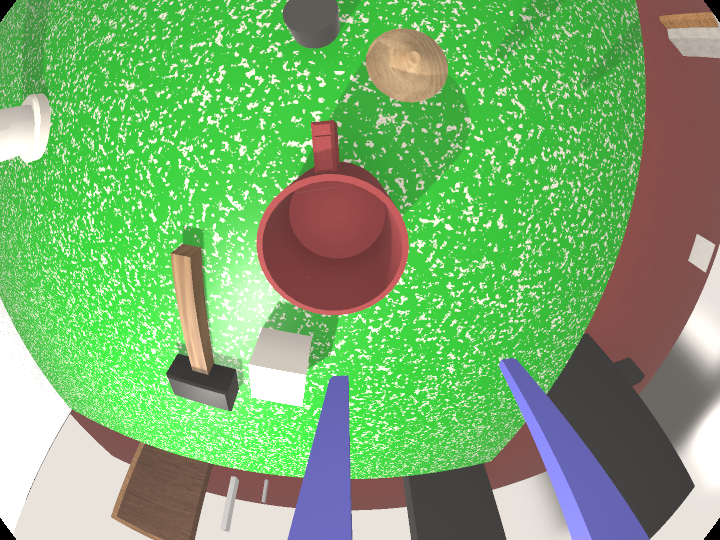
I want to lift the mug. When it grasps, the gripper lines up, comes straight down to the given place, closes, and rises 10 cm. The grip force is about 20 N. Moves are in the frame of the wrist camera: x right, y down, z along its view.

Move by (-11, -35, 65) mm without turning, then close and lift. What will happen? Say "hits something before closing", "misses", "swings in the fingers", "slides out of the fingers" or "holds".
holds

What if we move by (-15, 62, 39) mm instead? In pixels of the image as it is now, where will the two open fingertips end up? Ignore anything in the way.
(327, 446) and (431, 438)

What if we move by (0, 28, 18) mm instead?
(350, 417) and (476, 403)
